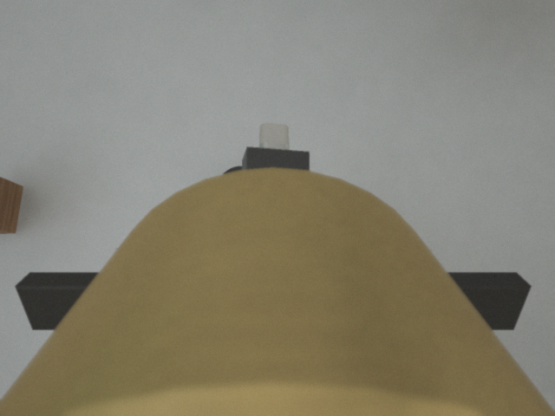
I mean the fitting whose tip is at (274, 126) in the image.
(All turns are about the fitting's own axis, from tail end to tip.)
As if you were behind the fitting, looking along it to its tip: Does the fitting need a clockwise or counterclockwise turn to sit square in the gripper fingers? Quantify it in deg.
Counterclockwise, 12 degrees
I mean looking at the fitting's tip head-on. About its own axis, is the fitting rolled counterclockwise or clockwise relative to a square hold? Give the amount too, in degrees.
Counterclockwise, 12 degrees
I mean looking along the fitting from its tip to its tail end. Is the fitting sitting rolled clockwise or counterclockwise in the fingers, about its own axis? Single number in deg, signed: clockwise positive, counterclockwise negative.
-12
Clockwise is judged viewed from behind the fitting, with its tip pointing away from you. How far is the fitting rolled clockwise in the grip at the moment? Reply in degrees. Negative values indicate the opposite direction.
+12
